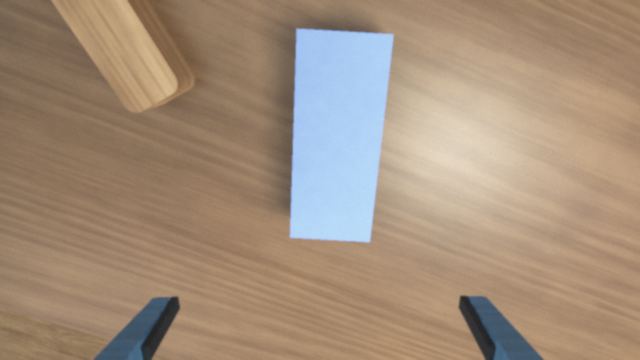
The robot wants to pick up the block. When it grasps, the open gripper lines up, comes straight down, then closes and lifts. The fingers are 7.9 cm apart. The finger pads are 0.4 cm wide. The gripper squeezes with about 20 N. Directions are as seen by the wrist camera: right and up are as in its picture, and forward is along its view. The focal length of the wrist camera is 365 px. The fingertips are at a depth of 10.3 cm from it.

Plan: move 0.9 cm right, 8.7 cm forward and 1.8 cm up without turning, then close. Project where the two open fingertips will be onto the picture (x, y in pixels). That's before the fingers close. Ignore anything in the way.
(261, 211) and (412, 210)

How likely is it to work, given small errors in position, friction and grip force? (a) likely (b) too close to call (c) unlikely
a

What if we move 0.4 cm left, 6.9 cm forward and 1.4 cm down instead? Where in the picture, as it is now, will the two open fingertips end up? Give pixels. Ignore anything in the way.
(228, 283) and (395, 282)
